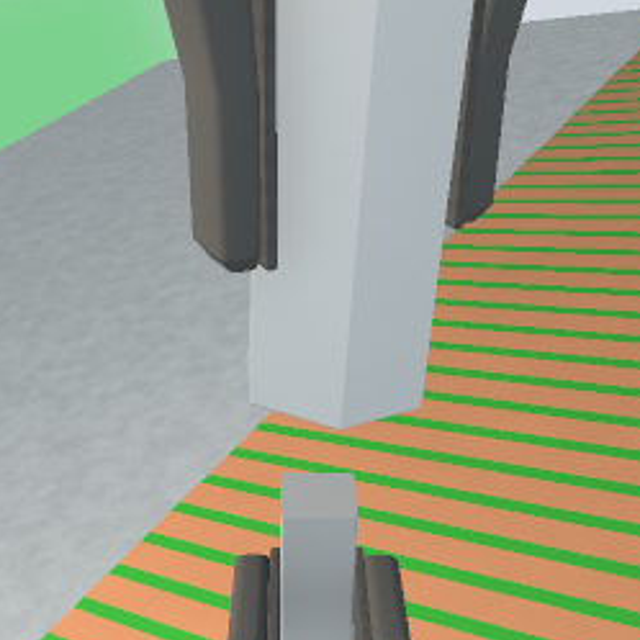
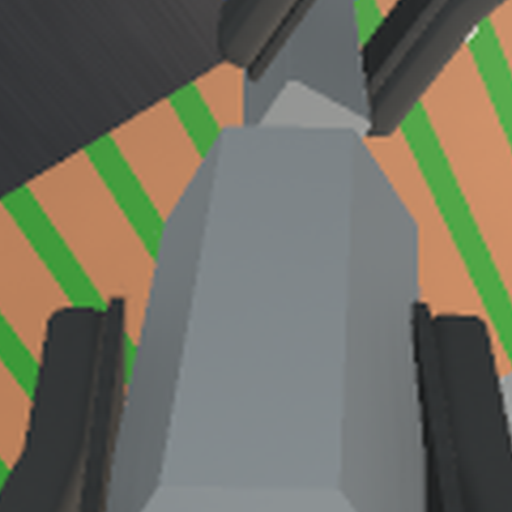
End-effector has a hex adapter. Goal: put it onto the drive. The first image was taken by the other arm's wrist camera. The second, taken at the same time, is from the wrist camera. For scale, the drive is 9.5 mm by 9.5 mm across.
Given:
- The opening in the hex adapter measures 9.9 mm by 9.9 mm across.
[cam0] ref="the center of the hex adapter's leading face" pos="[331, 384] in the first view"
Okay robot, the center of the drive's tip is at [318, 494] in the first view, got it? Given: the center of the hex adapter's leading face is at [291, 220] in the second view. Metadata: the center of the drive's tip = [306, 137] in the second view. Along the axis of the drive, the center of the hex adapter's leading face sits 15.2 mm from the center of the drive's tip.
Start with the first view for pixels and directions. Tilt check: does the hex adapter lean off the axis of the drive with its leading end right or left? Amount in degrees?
left, 3 degrees
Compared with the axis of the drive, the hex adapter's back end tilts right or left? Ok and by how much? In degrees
right, 3 degrees
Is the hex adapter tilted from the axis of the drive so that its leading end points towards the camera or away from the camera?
towards
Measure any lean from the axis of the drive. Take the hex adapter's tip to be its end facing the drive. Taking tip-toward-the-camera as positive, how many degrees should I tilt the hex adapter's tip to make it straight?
-3 degrees
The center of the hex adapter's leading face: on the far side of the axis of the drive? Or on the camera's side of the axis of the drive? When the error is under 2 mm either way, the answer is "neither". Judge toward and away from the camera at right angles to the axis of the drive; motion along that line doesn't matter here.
neither
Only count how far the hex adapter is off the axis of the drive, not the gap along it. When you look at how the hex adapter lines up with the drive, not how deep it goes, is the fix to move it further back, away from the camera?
No
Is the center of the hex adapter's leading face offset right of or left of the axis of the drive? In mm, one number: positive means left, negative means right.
-1.3
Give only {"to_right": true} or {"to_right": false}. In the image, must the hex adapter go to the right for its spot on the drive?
{"to_right": false}
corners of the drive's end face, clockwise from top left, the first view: [280, 472], [354, 473], [357, 517], [279, 517]
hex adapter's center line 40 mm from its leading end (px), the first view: [360, 26]
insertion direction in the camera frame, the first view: [-0.01, 0.85, 0.53]
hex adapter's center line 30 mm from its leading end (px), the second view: [270, 436]
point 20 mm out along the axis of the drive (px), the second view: [312, 245]
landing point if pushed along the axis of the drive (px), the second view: [288, 140]
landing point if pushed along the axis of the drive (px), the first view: [328, 489]
